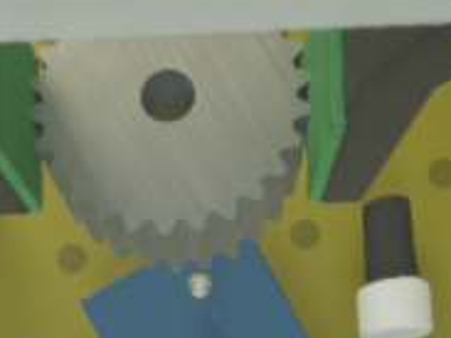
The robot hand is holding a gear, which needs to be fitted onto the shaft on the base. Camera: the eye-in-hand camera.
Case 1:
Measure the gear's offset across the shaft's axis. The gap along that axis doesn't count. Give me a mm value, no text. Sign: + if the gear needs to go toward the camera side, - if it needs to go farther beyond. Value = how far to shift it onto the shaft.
-2
